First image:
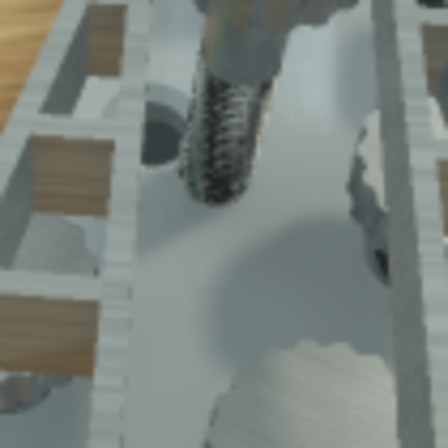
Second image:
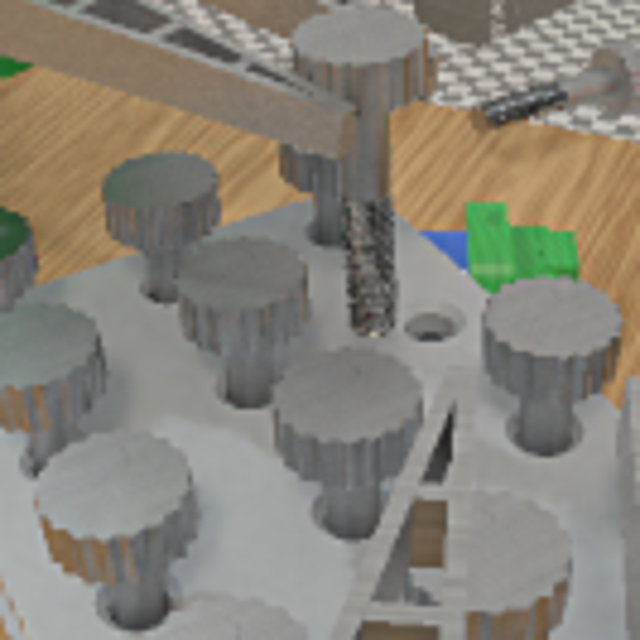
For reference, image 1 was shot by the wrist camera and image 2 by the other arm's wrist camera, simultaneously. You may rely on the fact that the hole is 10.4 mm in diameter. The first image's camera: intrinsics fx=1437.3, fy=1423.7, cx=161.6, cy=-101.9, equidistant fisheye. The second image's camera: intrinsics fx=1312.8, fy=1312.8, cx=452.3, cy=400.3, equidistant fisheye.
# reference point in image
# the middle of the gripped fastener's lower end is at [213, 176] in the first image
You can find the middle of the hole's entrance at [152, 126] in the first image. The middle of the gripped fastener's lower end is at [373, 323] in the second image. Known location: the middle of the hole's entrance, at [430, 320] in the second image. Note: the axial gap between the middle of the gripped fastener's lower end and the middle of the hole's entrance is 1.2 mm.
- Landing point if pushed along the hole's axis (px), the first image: [213, 180]
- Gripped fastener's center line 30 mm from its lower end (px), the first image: [240, 58]
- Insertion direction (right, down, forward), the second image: [-0.01, 0.77, 0.64]
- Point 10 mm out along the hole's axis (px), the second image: [430, 279]

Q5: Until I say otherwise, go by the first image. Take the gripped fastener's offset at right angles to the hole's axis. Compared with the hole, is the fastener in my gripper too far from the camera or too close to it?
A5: It's too close to the camera.

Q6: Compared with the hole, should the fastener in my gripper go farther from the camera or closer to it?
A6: It should go farther from the camera.

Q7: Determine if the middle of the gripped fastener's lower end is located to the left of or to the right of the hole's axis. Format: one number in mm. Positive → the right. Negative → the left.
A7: 9.0

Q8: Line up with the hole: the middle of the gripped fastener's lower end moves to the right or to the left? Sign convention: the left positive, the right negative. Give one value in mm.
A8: 9.0
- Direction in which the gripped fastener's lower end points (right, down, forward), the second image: [0.01, 0.75, 0.66]
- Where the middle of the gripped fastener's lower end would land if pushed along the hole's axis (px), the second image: [373, 328]
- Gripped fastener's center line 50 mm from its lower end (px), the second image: [362, 101]

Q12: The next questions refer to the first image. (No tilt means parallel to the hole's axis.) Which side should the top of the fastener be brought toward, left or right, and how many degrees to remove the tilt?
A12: Left, 2°

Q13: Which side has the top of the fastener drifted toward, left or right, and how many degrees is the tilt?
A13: Right, 2°
